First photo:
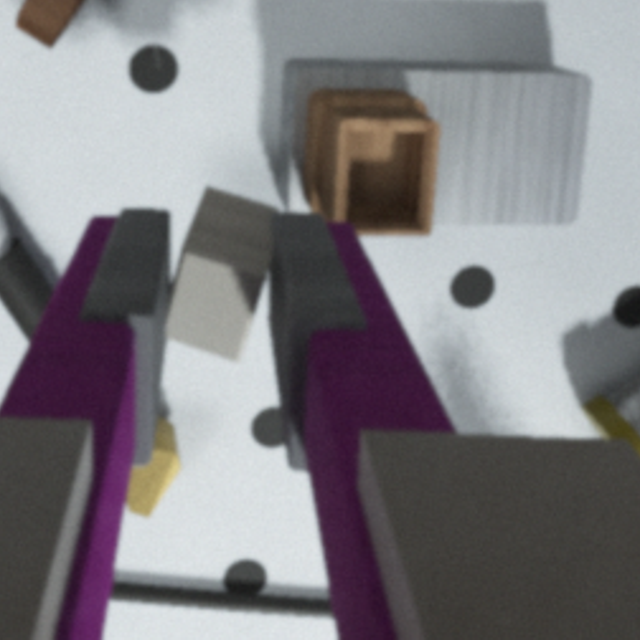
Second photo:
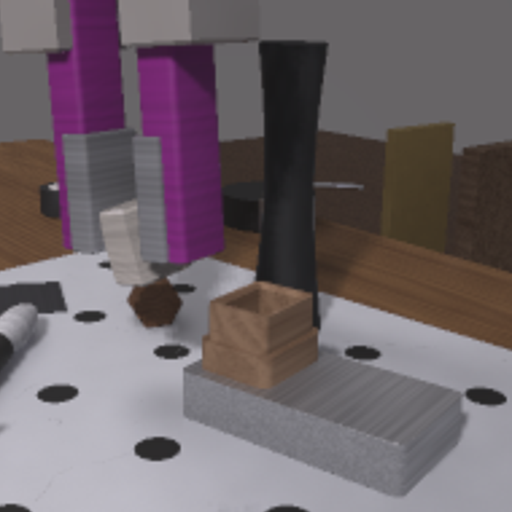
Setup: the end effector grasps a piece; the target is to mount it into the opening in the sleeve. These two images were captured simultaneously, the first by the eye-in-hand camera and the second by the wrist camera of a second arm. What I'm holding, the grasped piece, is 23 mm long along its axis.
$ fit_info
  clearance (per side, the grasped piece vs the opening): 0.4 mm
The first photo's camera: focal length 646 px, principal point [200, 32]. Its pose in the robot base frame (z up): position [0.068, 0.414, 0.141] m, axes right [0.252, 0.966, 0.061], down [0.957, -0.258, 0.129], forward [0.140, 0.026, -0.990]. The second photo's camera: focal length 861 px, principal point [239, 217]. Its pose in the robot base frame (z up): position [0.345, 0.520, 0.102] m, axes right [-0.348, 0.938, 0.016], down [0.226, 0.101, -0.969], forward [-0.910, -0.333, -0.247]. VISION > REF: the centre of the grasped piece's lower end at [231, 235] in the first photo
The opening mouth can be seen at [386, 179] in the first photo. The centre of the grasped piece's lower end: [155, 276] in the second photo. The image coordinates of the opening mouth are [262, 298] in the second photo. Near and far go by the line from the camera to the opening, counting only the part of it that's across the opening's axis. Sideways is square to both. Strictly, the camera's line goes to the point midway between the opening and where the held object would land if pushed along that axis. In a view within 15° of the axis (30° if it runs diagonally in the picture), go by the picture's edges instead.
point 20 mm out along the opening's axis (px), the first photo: [427, 220]
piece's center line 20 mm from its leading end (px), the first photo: [213, 297]
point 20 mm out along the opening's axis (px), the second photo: [263, 230]
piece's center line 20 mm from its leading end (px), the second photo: [137, 212]
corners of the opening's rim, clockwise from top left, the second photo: [220, 301], [260, 284], [302, 294], [264, 313]
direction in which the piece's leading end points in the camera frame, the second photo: [0.24, 0.95, 0.17]
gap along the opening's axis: 2.7 mm
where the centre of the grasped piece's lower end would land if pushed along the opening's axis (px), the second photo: [155, 284]
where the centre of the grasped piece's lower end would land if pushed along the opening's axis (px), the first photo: [229, 229]

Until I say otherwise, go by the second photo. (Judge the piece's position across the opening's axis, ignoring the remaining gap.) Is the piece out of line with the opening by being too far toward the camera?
No

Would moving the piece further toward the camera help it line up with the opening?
Yes

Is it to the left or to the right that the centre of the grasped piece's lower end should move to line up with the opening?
right

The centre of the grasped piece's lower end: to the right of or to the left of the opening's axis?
left

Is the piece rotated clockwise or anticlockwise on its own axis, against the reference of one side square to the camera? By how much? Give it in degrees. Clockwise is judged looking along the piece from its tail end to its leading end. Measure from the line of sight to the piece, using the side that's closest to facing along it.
anticlockwise, 32°

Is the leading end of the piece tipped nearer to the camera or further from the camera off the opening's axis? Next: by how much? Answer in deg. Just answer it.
nearer, 5°

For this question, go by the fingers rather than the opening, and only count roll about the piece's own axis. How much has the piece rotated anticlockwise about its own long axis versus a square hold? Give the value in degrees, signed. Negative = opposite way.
-13

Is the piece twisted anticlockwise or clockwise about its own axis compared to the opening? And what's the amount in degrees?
clockwise, 12°
